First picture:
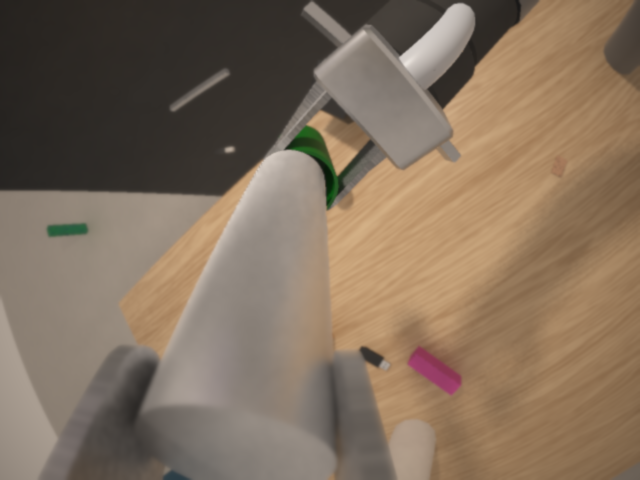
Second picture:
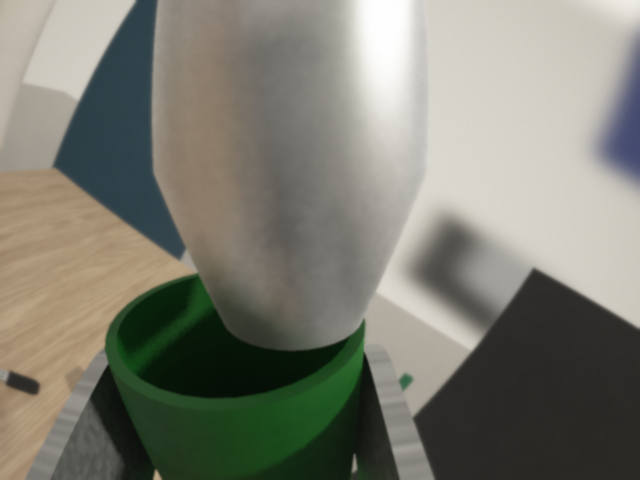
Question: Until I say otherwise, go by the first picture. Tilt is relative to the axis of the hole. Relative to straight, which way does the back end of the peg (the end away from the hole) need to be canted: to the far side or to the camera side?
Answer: Camera side

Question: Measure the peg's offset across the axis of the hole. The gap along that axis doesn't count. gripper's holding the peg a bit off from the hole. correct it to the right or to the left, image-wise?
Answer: to the right

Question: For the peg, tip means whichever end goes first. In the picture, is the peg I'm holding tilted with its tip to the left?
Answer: No

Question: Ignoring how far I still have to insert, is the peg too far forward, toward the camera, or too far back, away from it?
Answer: It's too far forward.
